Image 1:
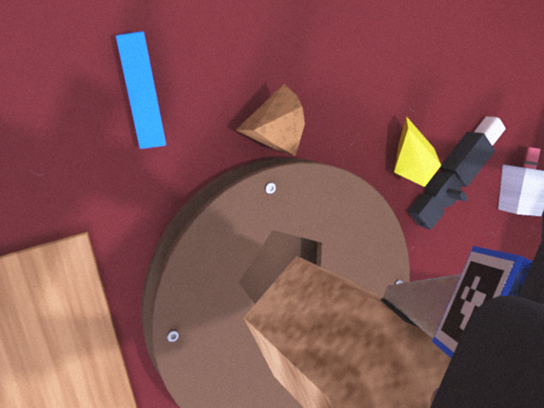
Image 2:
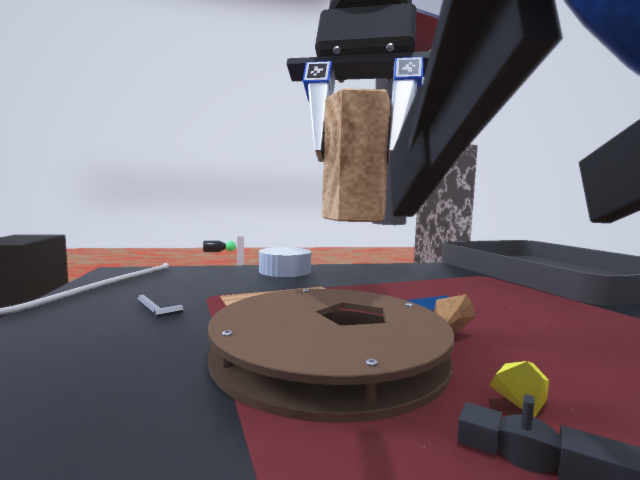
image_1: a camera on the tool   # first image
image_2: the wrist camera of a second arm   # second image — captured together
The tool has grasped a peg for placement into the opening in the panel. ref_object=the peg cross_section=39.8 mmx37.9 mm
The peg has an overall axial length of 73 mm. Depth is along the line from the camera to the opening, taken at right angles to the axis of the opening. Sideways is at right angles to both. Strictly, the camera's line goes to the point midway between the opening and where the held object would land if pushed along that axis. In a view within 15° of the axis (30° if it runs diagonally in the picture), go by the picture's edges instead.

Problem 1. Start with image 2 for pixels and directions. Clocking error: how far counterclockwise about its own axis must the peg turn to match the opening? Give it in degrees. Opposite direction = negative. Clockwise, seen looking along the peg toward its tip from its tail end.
9
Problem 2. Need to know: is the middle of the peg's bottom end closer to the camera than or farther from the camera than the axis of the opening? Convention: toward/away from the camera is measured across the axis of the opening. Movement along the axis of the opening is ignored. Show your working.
Image 2: tip at (355, 219), opening at (353, 313)
Image 1: tip at (300, 315), opening at (285, 275)
Let g be the gap along the axis, d the offset away from image 2's camera, and s the offset to the right in image 2
s ≈ -0.9 mm
In image 2 it looks 56.2 mm out along the axis: 0.95 g + 0.31 d = 56.2
In image 1 it looks 11.1 mm out along the axis: 0.56 g - 0.79 d - 0.25 s = 11.1
Solving: g = 51.7 mm, d = 22.9 mm
Final answer: farther
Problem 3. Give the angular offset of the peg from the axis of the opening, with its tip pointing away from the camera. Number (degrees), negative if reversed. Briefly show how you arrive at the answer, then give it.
If it were straight, the peg would be seen about 86° from end-on
It's seen about 86° from end-on
Its tail end leans 86 - 86 = 0°
Final answer: 0
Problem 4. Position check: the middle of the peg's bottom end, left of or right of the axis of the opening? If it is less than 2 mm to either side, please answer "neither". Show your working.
Tip at (355, 219), opening at (353, 313)
Gap along the axis ≈ 51.6 mm
Pushed straight in, it lands at (352, 301)
Its miss has a component of 1.6 px left
Scale that way ≈ 1.68 px/mm
Offset = 1.6 / 1.68 = 1.0 mm
Final answer: neither
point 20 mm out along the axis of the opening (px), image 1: (309, 291)
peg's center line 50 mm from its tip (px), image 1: (404, 394)
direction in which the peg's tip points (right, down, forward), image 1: [-0.45, -0.19, 0.87]
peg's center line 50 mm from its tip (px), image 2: (358, 136)
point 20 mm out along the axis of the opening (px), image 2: (354, 279)
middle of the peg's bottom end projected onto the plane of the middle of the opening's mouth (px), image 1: (238, 267)
